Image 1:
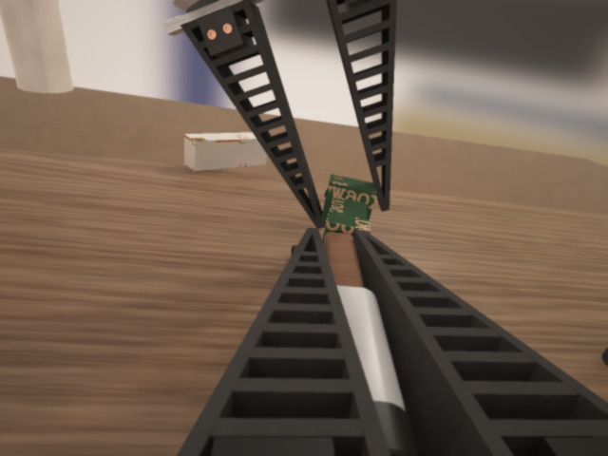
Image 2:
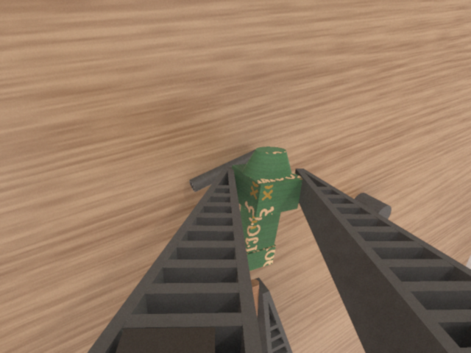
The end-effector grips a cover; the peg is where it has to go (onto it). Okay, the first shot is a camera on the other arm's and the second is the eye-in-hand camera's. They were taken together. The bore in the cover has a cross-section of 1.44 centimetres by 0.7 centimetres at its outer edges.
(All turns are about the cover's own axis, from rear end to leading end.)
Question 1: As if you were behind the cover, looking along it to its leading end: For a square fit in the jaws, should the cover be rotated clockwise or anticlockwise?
clockwise

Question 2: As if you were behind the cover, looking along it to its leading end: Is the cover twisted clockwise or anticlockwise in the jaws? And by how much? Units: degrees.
28 deg anticlockwise

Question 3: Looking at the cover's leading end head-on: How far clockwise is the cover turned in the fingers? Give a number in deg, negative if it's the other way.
28

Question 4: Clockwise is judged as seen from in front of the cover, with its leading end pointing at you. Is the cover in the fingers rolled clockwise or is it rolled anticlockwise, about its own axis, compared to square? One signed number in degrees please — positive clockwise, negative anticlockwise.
28
